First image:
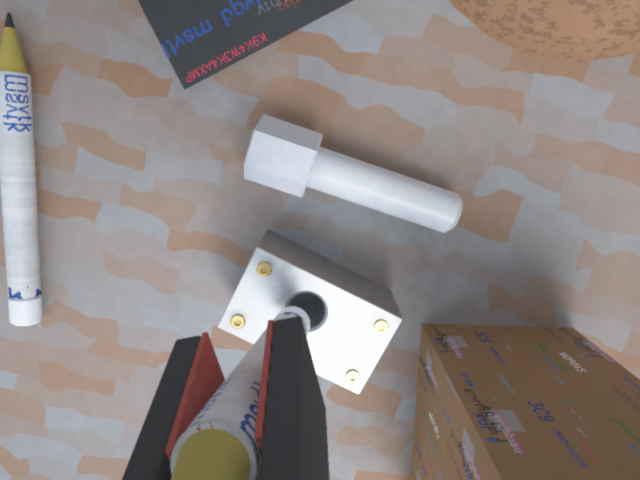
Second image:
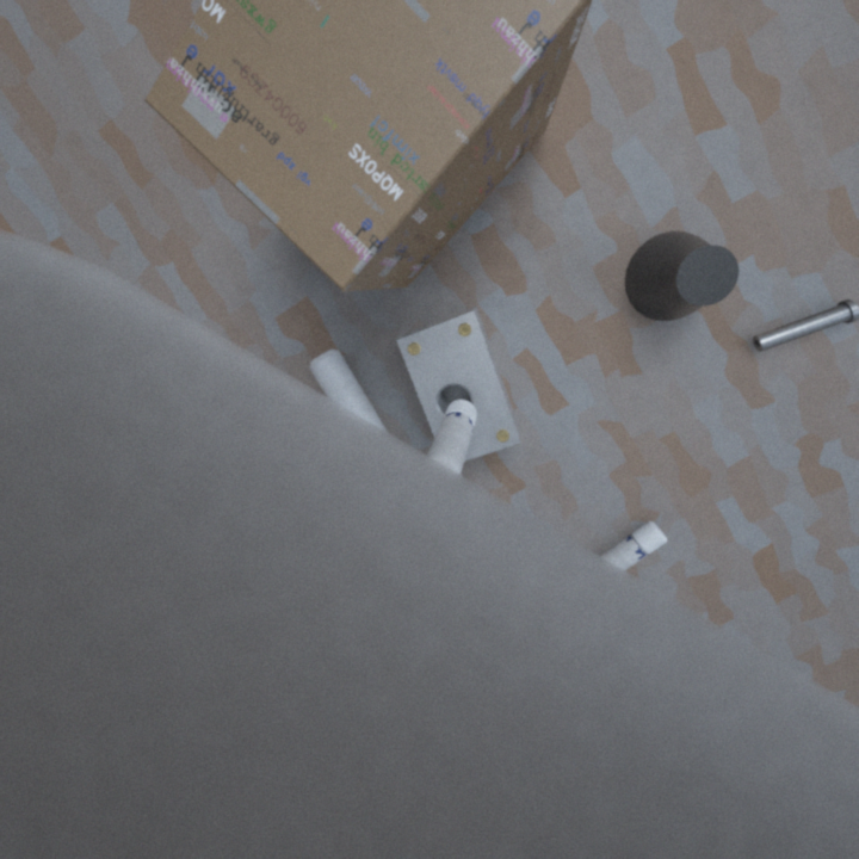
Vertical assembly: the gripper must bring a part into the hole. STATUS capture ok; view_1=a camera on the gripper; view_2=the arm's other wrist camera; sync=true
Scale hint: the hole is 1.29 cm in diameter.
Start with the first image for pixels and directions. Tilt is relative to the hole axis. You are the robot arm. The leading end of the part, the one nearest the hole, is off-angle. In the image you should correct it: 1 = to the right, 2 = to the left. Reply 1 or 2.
2

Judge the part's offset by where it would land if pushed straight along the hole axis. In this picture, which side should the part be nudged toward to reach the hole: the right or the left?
It should be nudged toward the right.

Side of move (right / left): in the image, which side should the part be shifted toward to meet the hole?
Right

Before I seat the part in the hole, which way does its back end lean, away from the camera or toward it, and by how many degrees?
Toward the camera, by 9.9 degrees.

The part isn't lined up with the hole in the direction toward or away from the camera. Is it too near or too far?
Too far
